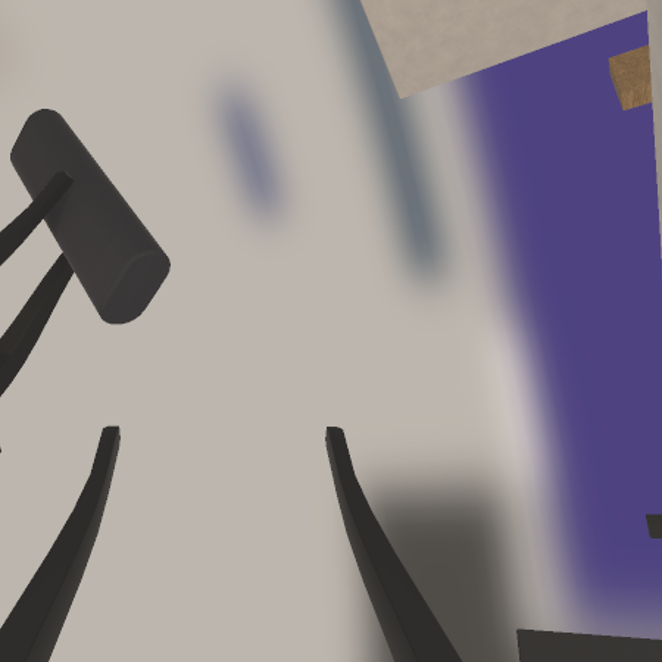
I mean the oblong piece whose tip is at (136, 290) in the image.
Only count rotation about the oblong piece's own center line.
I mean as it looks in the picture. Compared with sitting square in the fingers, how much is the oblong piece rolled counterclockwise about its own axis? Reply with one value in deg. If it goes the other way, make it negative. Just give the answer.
+13
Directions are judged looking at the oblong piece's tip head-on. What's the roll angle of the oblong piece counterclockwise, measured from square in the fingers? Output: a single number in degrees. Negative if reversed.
+13
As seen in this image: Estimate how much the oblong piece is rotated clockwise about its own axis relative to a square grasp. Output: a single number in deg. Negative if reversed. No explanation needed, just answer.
-13
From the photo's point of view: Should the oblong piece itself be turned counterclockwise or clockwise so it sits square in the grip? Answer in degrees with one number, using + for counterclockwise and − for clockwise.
-13
